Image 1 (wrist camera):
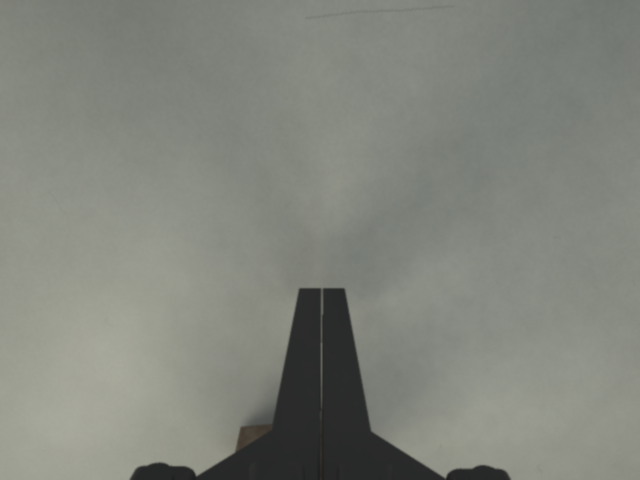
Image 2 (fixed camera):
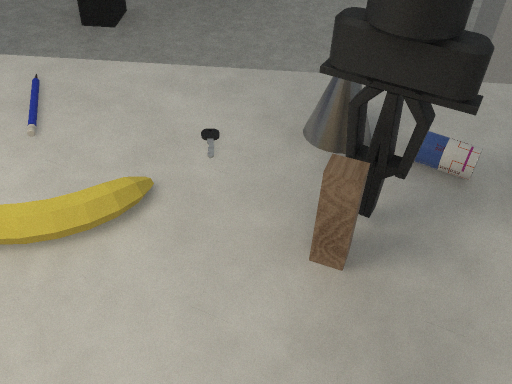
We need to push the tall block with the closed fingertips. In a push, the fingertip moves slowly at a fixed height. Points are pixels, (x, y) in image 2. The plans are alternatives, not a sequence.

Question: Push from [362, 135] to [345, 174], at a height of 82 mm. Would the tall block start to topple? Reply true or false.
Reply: true

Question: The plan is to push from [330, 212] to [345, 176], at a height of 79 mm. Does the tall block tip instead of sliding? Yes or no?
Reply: Yes
